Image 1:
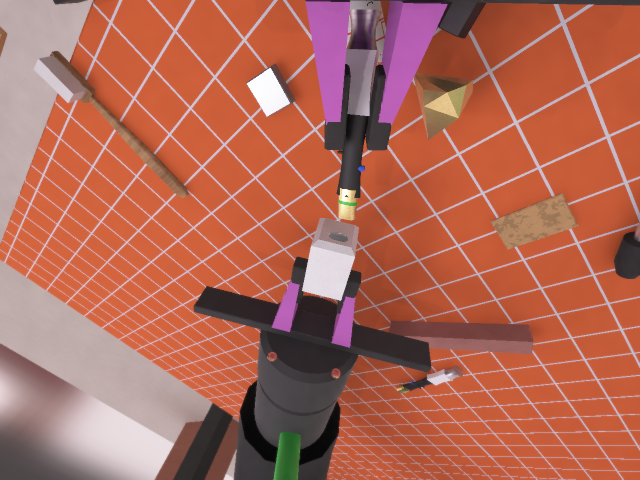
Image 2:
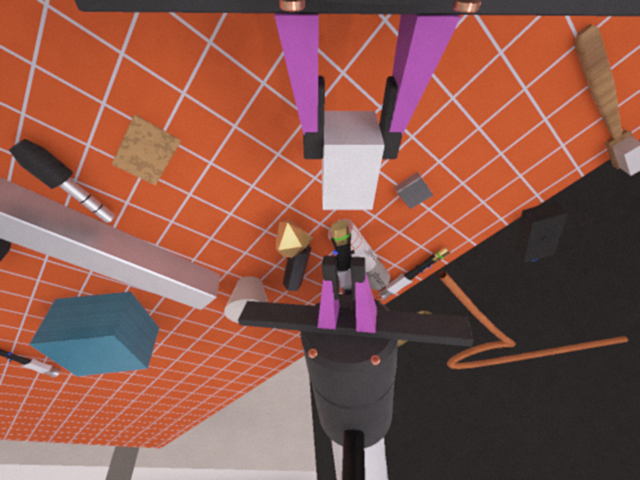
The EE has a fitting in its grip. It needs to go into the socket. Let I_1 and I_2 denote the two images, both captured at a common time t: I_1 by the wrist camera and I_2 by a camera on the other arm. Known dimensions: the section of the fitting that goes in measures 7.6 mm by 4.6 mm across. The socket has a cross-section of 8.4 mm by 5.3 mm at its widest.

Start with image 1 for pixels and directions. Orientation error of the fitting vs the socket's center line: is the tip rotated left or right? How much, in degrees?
Right, 8.9 deg
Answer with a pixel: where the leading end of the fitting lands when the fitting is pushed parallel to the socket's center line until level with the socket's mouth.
[340, 240]
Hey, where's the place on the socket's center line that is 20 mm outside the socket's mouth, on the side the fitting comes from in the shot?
[348, 197]
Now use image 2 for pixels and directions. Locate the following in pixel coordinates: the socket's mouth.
[343, 200]
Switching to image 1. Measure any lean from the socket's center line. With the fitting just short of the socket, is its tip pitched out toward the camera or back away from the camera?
Out toward the camera
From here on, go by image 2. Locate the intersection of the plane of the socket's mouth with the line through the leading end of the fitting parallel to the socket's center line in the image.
[341, 204]
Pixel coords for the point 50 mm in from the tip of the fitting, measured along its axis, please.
[347, 275]
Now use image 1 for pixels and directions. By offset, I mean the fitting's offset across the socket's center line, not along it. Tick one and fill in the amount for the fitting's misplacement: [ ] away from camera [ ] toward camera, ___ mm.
Toward camera, 2 mm
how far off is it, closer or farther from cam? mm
closer, 2 mm
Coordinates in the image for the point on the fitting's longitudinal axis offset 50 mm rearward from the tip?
[359, 78]
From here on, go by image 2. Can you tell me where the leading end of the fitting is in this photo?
[339, 225]
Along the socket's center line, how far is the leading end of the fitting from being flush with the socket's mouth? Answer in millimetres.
12 mm
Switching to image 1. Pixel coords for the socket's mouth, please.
[338, 236]
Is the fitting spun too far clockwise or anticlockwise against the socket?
clockwise
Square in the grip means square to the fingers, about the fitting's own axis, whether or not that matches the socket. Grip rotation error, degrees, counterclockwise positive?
-22.6°
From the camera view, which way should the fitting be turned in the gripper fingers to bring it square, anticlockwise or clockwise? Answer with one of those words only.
anticlockwise
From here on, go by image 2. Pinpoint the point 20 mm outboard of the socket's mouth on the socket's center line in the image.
[340, 233]
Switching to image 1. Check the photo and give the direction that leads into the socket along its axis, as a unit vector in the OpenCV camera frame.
[-0.17, 0.77, 0.61]
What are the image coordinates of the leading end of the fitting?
[346, 217]
